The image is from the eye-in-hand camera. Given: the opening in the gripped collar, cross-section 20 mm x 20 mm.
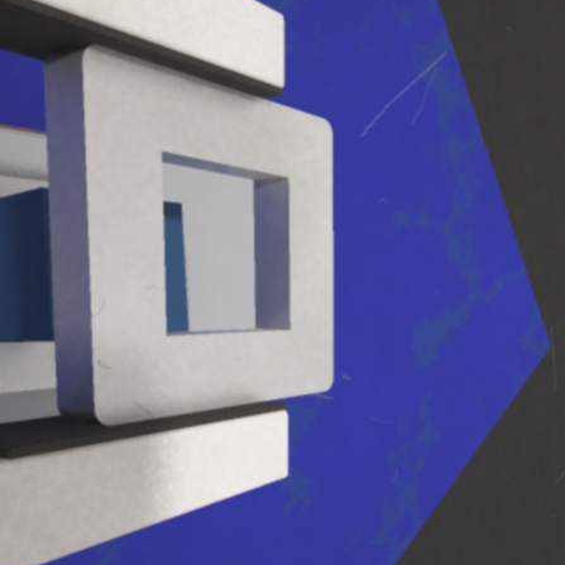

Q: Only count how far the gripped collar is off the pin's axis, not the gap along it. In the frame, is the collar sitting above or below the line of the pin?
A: Above

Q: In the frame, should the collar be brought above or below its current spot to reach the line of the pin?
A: Below

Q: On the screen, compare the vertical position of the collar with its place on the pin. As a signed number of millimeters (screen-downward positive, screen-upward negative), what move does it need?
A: +1.1 mm

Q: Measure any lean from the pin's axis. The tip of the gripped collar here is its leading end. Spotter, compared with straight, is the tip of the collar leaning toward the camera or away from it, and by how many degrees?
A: Toward the camera, 8°

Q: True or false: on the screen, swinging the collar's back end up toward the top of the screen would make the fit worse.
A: False

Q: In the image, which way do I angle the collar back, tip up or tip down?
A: Tip down
